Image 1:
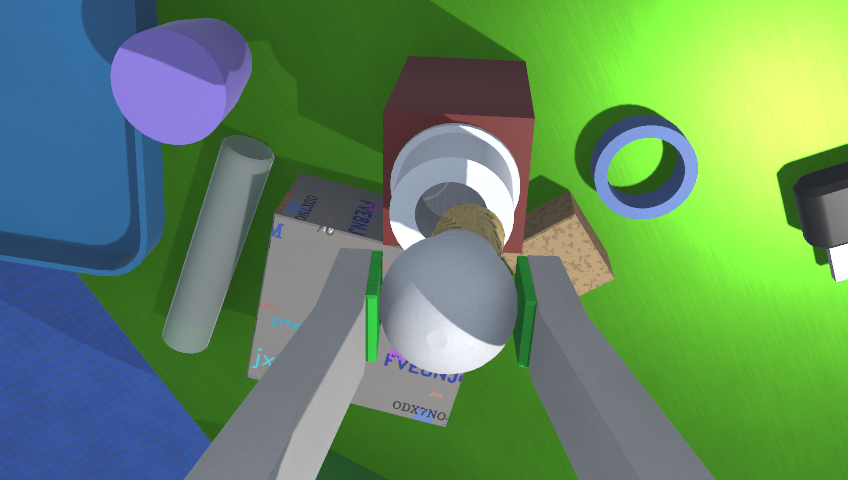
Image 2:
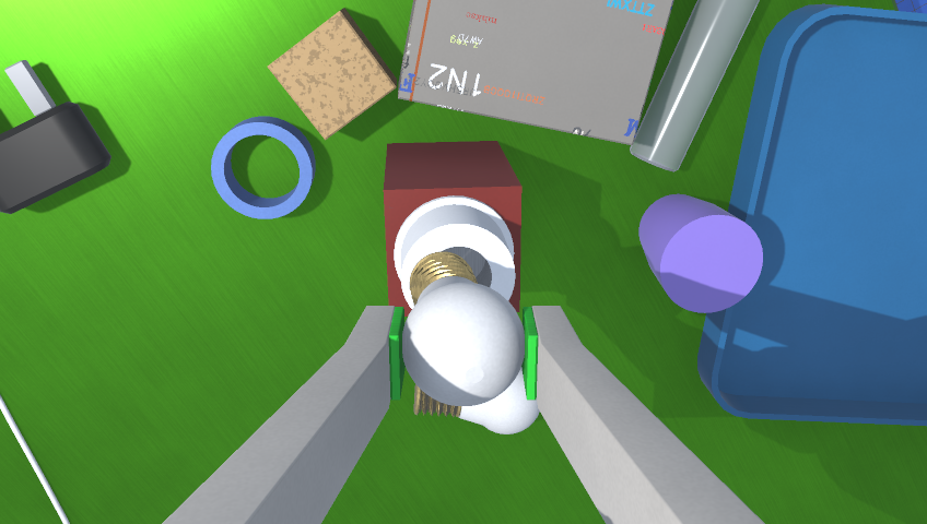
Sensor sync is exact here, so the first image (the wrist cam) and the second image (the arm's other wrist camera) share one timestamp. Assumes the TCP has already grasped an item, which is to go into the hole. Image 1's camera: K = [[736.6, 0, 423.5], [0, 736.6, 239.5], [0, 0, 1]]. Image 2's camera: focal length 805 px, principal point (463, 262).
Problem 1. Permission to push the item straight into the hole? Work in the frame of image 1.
Not yet. Swing the item's back end 6° right and 2° away from the camera, pivoting on its leading end. Shift the item 4.9 mm left and 1.7 mm toward the camera. Then slide it straight in.

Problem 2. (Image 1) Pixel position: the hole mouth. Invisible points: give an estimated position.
(451, 216)

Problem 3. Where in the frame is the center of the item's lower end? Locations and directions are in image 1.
(470, 234)

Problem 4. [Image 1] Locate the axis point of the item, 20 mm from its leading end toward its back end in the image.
(458, 271)

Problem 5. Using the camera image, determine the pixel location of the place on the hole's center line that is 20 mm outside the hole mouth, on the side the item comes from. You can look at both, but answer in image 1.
(446, 254)

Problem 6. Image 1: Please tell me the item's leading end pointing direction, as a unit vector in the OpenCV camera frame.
[0.18, -0.40, 0.90]

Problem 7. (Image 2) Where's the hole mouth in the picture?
(458, 278)

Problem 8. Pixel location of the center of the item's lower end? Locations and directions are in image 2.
(440, 280)

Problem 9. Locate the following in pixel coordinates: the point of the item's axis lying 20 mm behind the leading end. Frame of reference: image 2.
(453, 314)

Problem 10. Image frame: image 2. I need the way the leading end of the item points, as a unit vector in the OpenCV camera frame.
[-0.17, -0.38, 0.91]

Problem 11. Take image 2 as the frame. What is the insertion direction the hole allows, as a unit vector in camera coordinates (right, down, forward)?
[-0.07, -0.35, 0.94]

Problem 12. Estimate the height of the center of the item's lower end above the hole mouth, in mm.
5.7

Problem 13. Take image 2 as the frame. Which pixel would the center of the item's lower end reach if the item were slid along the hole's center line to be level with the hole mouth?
(440, 272)

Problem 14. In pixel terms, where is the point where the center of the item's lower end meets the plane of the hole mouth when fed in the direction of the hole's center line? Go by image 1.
(470, 224)

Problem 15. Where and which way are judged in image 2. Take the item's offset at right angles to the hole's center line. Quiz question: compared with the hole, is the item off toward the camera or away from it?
Toward it

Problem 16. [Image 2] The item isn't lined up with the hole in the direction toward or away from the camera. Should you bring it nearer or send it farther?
Farther
